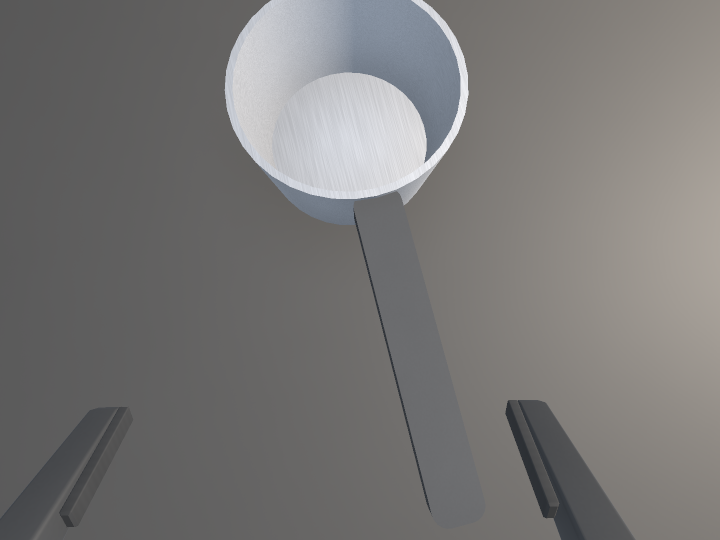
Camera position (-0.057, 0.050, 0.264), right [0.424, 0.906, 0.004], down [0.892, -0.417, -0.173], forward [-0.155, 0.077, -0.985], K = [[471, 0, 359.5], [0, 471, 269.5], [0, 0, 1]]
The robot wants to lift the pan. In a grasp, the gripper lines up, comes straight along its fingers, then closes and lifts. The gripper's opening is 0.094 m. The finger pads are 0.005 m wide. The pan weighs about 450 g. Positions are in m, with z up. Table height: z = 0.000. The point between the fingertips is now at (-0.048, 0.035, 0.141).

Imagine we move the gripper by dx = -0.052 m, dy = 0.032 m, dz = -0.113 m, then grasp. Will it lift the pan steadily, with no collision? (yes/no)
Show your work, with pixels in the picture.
Open fingertips: (259, 261) and (443, 258)
Their height above the table: 0.028 m
Way in: clear.
The fingers overlap it by 0.047 m from their tips.
Width at the pads: 0.021 m
Once gripped, the pads press on it head-on.
Weight: about 450 g
Center of mass: (353, 141)
That's more twist than the pads can resist.
Answer: no

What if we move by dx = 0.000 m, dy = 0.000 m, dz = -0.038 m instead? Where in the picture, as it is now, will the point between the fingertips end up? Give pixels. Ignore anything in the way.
(328, 395)

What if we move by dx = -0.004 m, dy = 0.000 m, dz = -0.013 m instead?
(317, 390)

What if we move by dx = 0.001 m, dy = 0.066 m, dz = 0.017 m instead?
(579, 292)

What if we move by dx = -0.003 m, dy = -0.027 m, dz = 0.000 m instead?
(215, 444)

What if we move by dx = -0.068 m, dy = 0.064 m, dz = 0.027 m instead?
(446, 20)

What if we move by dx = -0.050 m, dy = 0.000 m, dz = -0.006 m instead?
(247, 238)

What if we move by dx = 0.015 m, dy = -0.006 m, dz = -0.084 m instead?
(336, 425)
